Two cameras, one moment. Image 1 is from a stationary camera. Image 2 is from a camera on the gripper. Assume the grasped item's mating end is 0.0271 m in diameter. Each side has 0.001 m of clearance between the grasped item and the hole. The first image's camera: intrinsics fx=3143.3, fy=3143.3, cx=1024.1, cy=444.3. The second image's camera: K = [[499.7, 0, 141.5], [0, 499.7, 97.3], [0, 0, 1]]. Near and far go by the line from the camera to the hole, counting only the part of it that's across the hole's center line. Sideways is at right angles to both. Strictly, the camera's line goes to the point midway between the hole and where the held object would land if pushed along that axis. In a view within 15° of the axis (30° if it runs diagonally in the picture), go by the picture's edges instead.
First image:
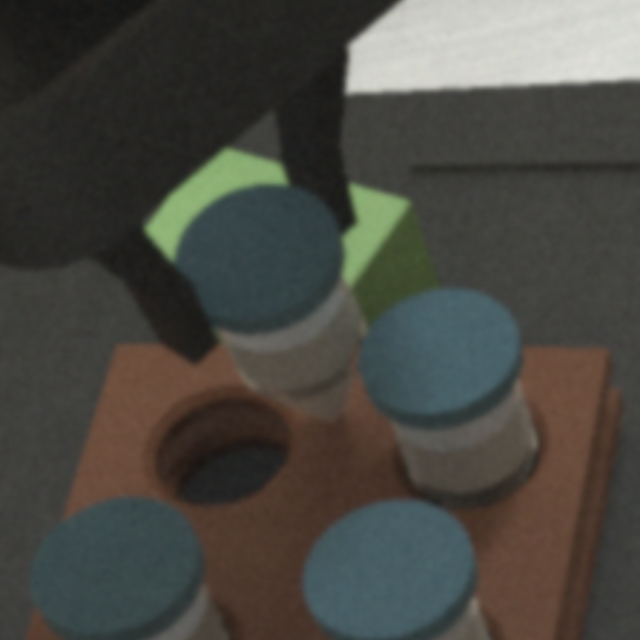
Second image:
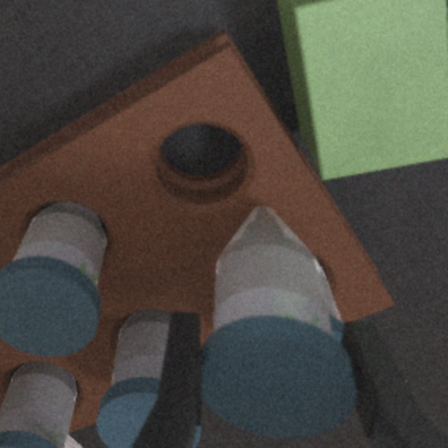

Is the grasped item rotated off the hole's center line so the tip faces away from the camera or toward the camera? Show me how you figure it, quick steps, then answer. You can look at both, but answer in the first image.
If it were straight, the grasped item would be seen about 42° from end-on
It's seen about 36° from end-on
Its tail end leans 42 - 36 = 6° toward the camera, so its tip points away from the camera
So: away

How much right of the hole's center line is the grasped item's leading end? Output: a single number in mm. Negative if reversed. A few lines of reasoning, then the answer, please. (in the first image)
Tip at (330, 407), hole at (220, 445)
Gap along the axis ≈ 2.6 mm
Pushed straight in, it lands at (333, 415)
Its miss has a component of 115.9 px right
Scale that way ≈ 4.86 px/mm
Offset = 115.9 / 4.86 = 23.8 mm
So: +23.8

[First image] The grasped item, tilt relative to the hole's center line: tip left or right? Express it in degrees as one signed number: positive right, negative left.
+3
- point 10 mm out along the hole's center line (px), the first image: (207, 415)
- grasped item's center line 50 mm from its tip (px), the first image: (266, 272)
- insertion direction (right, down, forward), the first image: [0.06, 0.61, 0.79]
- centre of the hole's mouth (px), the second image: (201, 168)
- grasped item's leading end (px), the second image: (263, 214)
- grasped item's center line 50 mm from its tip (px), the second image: (273, 358)
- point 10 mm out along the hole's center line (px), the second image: (202, 186)
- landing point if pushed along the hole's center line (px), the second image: (261, 209)

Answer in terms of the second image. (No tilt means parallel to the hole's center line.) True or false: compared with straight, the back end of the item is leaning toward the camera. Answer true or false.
false

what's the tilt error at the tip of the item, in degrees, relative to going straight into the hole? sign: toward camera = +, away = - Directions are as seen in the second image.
+3°
